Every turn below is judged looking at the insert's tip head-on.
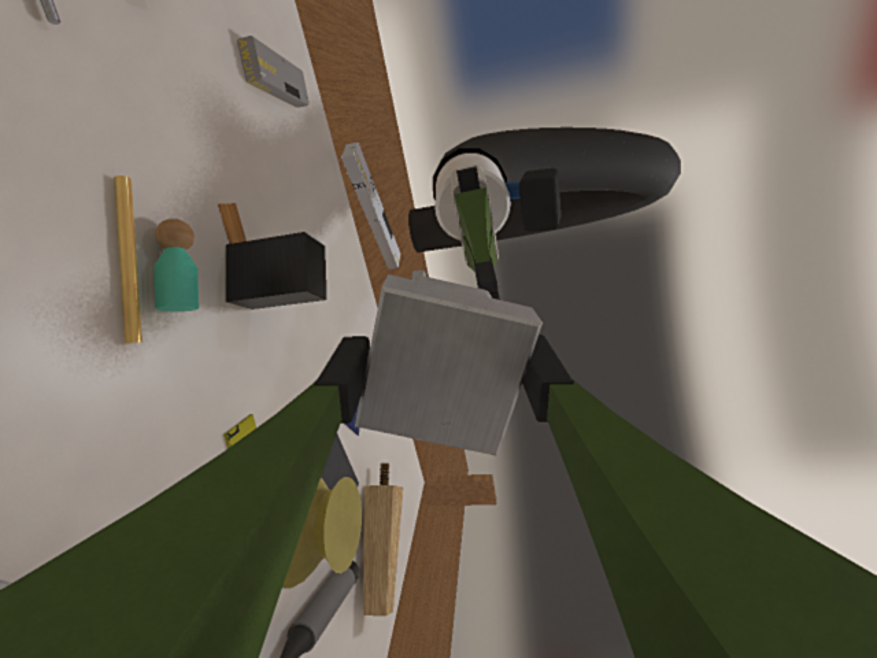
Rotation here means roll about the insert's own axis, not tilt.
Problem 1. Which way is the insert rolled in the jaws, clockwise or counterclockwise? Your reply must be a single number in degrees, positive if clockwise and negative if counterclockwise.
-13.9
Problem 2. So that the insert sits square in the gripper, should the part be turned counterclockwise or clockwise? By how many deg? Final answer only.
clockwise, 13.9°
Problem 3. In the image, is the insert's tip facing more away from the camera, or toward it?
away
